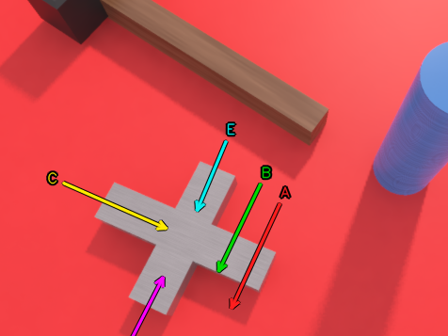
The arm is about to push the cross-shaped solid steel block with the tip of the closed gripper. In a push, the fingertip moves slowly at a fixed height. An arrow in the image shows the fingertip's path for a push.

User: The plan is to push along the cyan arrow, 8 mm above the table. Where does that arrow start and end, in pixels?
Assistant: From [225, 141] to [197, 209]

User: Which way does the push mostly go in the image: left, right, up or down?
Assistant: down

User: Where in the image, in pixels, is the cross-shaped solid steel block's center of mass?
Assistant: [186, 237]

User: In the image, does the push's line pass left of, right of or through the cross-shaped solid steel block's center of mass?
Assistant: Through it

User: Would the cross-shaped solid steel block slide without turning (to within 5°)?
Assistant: Yes.
